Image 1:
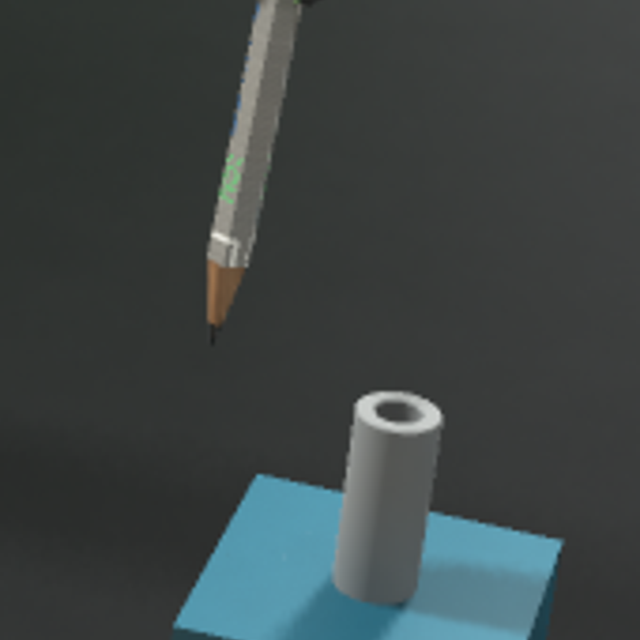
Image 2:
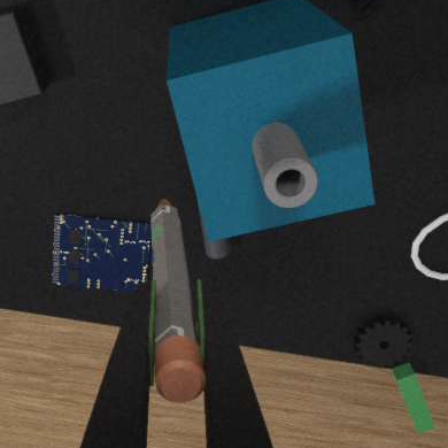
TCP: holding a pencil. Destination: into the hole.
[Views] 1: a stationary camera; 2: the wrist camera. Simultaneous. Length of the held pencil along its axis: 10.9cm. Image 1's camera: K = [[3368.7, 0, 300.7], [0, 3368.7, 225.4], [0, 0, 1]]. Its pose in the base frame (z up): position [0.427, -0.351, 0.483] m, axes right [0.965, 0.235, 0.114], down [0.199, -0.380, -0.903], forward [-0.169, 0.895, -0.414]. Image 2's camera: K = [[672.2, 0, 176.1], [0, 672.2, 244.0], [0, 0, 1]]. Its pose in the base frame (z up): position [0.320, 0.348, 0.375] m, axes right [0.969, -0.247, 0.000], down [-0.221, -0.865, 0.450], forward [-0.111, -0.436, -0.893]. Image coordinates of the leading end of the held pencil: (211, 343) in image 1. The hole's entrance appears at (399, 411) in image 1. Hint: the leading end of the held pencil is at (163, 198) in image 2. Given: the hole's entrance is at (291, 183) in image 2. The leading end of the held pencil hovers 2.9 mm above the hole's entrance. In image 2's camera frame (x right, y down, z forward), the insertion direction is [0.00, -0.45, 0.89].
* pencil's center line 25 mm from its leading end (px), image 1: (233, 234)
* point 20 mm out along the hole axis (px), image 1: (411, 324)
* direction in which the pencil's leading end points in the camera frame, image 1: [-0.19, 0.91, 0.37]
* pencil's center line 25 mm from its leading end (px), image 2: (166, 224)
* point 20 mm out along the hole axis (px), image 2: (301, 207)
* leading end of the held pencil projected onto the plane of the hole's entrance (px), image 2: (164, 194)
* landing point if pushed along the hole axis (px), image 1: (210, 355)

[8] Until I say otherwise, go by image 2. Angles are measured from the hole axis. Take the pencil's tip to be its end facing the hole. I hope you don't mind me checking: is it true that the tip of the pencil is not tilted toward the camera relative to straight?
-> Yes

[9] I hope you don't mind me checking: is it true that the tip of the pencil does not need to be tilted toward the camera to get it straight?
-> No

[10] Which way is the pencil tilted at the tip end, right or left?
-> Left

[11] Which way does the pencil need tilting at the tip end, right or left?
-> Right

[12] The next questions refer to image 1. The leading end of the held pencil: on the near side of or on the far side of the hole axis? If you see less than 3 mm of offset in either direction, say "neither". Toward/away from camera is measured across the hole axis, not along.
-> far side

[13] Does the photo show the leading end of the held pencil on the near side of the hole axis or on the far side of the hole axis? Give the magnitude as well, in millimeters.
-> 14.1 mm to the far side
